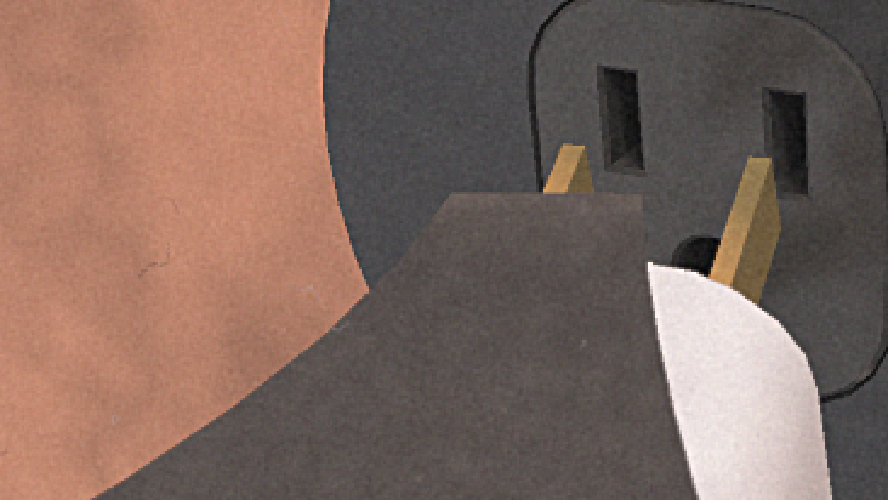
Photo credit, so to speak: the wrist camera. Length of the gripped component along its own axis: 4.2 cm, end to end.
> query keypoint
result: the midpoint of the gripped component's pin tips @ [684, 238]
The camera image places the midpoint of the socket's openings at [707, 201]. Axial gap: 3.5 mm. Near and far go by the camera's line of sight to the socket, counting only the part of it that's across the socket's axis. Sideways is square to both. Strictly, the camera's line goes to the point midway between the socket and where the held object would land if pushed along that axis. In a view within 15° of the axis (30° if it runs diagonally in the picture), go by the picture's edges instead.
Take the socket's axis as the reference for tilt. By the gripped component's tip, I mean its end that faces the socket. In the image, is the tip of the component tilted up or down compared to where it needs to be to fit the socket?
up

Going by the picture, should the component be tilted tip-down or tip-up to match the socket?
tip-down

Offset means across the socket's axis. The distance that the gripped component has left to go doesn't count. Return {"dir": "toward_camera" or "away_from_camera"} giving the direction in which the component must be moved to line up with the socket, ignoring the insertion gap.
{"dir": "toward_camera"}

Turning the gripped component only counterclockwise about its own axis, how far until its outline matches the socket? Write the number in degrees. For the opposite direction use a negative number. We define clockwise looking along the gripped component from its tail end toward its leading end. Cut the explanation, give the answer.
3

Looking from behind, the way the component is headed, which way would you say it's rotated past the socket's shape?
Clockwise.

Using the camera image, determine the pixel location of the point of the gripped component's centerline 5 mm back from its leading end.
[665, 290]

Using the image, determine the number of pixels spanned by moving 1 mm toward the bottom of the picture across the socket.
14.5

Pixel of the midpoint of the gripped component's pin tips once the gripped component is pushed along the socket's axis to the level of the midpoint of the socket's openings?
[707, 217]
